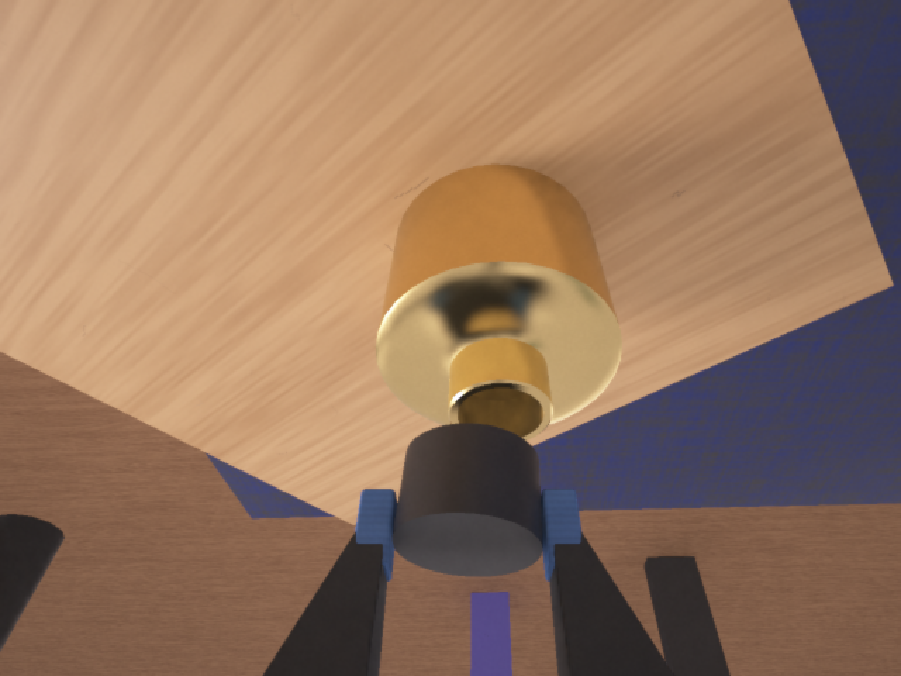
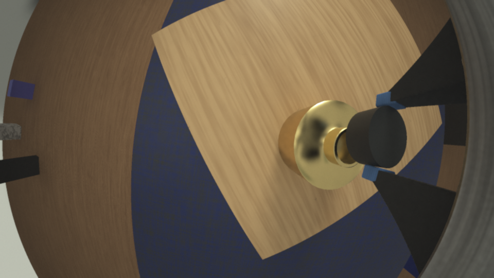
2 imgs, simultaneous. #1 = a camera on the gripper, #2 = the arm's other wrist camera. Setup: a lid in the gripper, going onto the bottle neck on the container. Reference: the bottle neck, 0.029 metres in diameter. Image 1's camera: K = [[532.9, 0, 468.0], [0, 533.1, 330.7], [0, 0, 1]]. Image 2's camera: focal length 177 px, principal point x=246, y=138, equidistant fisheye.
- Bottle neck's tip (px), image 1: x=500, y=416
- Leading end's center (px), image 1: x=472, y=461
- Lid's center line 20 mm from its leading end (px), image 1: x=467, y=538
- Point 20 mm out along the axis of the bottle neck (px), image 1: x=503, y=481
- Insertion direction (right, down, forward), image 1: [0.01, -0.69, 0.73]
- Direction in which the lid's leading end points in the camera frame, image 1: [0.06, -0.71, 0.70]
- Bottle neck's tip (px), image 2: x=350, y=147
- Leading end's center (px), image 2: x=366, y=137
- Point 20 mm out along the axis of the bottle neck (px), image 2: x=368, y=150
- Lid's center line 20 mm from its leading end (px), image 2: x=387, y=136
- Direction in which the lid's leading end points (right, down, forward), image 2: [-0.03, 0.02, 1.00]
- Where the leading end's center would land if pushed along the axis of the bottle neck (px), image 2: x=353, y=137
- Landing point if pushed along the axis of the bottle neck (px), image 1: x=472, y=415
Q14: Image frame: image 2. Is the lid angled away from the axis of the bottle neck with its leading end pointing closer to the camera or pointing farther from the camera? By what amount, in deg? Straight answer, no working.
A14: Farther, 1.2 degrees
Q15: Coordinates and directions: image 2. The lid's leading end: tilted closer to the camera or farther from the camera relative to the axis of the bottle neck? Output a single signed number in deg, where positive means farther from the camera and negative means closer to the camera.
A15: 1.2
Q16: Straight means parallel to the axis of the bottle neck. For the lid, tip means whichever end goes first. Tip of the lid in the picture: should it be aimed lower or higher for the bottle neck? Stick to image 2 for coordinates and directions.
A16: higher
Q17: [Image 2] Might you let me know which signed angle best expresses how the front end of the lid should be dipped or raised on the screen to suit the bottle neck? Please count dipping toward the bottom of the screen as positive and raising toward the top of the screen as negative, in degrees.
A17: -3.2°
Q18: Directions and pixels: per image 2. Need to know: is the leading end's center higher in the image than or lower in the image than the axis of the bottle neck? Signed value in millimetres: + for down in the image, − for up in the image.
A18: -7.6
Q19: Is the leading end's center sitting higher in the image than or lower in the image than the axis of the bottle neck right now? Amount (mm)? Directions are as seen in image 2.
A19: Higher, 7.6 mm
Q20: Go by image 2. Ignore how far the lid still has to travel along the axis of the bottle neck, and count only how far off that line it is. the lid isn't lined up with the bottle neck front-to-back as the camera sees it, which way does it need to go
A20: forward, toward the camera
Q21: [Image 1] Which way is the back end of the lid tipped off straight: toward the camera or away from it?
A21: The back end is tipped away from the camera.
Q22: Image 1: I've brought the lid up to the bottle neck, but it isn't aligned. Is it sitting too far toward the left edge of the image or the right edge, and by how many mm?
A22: The left edge, 7.7 mm
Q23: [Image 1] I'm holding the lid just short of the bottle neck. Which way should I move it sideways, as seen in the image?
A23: Right.
